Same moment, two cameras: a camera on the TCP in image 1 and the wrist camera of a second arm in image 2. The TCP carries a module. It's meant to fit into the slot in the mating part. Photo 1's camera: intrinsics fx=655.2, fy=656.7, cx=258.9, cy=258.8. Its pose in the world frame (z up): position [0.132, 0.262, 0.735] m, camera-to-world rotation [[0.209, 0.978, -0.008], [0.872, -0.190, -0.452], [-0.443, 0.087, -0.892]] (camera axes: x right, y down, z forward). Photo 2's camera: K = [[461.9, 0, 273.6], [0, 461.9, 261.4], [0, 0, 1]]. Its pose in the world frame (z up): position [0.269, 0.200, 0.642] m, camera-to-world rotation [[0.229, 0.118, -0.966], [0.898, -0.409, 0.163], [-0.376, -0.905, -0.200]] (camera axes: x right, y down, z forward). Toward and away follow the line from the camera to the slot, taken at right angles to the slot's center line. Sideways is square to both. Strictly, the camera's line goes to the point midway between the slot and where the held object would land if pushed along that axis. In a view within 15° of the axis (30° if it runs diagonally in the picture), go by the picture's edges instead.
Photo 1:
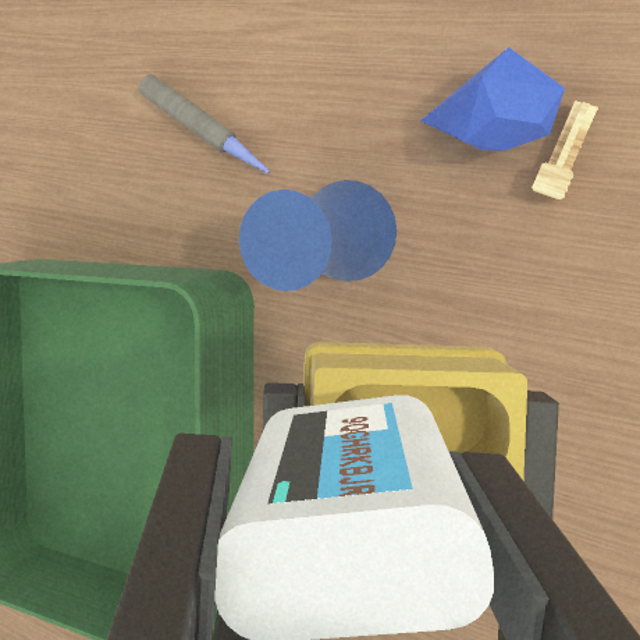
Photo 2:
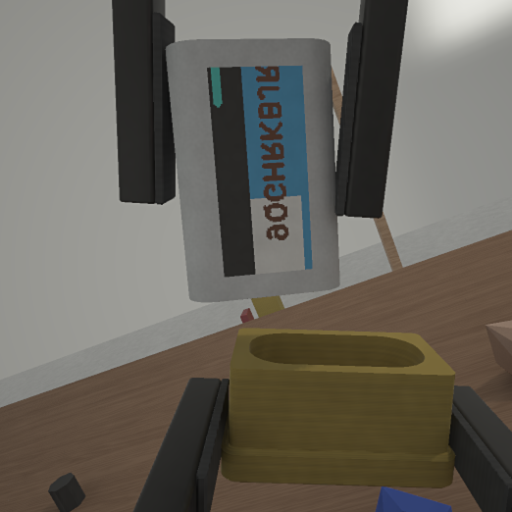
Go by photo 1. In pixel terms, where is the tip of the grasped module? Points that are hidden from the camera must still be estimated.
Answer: [348, 439]
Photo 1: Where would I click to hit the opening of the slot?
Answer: [418, 432]
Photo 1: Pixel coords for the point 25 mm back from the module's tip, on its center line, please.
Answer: [348, 490]
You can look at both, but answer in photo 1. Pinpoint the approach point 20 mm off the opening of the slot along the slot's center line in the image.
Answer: [440, 465]
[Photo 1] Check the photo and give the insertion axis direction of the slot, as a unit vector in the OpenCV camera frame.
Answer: [0.04, -0.05, 1.00]
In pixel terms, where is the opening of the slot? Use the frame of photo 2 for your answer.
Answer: [335, 348]
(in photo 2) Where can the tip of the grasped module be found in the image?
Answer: [265, 289]
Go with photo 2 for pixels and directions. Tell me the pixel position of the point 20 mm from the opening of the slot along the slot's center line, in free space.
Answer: [340, 260]
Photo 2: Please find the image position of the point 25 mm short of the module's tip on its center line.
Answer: [257, 175]
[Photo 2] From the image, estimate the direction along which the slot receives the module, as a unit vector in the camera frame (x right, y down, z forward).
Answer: [-0.03, 0.99, 0.16]
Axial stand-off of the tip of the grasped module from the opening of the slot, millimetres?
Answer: 13 mm
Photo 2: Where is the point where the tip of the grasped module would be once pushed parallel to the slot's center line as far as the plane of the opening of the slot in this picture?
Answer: [263, 343]
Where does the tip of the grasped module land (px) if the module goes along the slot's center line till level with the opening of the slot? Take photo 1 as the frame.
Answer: [343, 420]
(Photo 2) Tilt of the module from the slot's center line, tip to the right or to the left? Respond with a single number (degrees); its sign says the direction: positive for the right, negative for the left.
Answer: +5
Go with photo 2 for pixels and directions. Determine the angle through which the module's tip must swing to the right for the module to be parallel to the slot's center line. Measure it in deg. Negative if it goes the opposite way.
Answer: -5
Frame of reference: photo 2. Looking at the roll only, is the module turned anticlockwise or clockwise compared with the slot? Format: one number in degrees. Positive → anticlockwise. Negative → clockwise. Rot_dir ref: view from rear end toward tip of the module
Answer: +10
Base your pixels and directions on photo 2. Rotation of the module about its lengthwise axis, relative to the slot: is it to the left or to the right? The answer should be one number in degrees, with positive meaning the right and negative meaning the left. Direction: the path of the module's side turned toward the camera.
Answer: +10
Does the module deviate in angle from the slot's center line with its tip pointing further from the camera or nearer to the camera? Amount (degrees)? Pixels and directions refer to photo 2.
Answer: 1 degree further
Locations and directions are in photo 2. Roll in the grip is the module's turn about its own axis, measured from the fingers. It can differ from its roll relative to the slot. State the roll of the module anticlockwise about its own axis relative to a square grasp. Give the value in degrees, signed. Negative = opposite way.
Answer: +13
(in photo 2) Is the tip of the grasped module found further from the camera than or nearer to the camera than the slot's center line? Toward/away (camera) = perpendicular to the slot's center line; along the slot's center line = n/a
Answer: further
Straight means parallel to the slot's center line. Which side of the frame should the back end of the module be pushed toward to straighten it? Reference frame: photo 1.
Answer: Right
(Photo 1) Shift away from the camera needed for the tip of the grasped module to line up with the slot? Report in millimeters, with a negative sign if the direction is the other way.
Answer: +9
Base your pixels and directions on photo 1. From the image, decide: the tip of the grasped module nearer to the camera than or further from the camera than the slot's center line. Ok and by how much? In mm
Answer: 9 mm nearer
